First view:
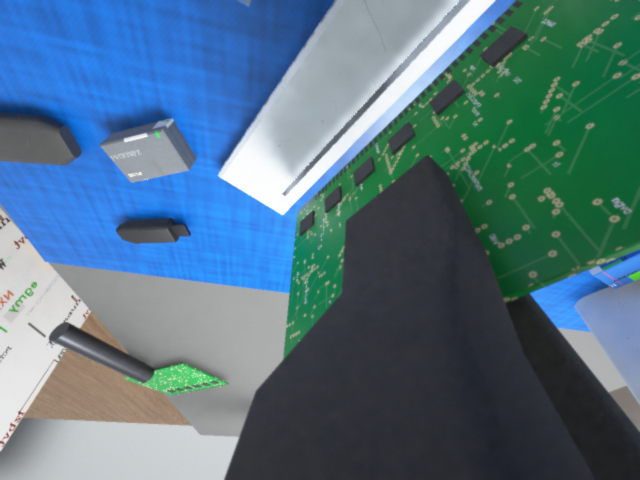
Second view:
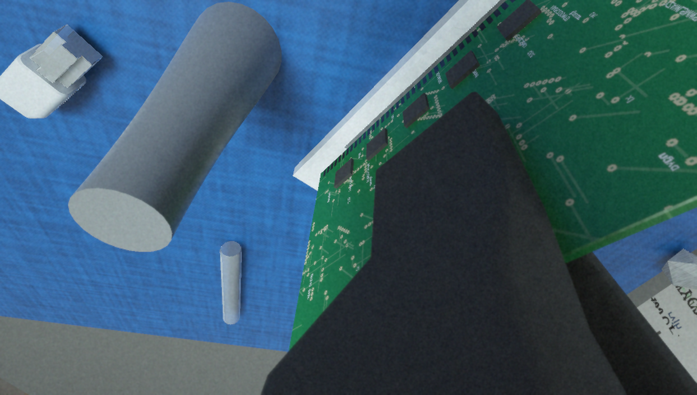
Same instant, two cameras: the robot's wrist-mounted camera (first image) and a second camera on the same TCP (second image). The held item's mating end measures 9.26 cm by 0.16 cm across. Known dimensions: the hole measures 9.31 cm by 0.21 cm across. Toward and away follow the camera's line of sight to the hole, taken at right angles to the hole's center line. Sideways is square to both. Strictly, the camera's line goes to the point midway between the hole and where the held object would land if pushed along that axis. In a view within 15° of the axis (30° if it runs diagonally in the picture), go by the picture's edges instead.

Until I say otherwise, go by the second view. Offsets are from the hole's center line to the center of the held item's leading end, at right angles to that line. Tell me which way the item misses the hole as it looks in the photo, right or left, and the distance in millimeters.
Left, 8 millimeters
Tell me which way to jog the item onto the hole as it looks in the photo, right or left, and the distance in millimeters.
Right, 8 millimeters
